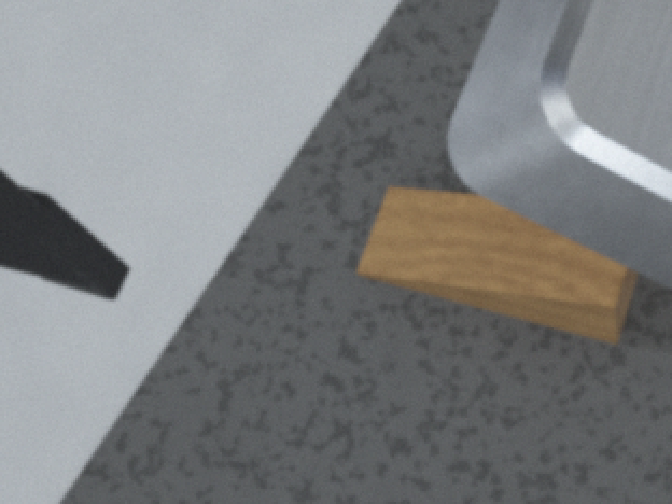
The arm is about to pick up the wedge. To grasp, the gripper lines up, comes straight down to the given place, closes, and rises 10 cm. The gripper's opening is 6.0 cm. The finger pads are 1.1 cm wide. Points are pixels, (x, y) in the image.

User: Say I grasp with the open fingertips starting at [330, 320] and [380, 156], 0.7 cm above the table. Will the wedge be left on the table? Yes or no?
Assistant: Yes
